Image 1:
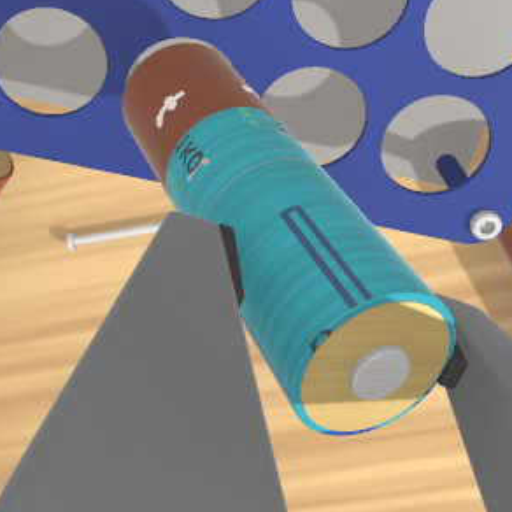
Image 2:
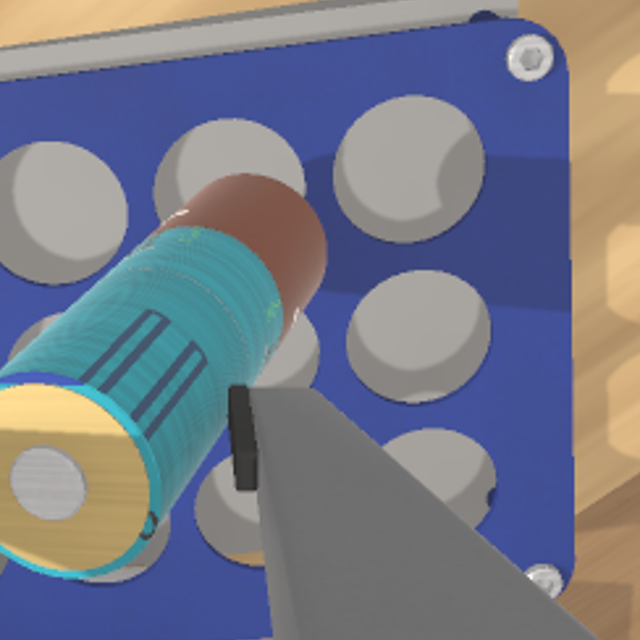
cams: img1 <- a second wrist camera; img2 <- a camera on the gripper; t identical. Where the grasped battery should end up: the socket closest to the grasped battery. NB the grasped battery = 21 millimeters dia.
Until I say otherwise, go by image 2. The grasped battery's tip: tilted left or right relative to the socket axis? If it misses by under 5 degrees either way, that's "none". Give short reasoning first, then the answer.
Tip at [251, 248]
50 mm back along its center line: [125, 393]
If it were straight, that would be at [283, 397]
The difference has a component of 154.6 px left
At about 9.74 px/mm, that's 154.6 / 9.74 = 15.9 mm
Its tail end leans asin(15.9 / 50) = 19° that way, so its tip points right
=> right
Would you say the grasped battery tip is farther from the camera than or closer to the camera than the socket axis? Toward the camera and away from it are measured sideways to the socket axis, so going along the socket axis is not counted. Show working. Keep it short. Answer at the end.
Image 2: tip at [251, 248], socket at [229, 194]
Image 1: tip at [178, 96], socket at [182, 92]
Let g be the gap along the axis, d the offset away from image 2's camera, and s the offset to the right in image 2
s ≈ 1.4 mm
In image 2 it looks 7.7 mm out along the axis: 0.27 g + 0.96 d - 0.01 s = 7.7
In image 1 it looks 0.7 mm out along the axis: 0.37 g - 0.91 d - 0.17 s = 0.7
Solving: g = 13.2 mm, d = 4.3 mm
=> farther
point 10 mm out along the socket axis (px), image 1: [183, 112]
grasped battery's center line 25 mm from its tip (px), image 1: [231, 168]
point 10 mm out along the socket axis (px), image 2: [233, 213]
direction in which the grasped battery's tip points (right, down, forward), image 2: [0.32, -0.37, 0.87]
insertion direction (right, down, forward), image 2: [0.00, -0.37, 0.93]
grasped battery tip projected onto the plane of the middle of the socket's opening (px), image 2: [245, 220]
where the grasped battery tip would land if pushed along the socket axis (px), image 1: [177, 70]
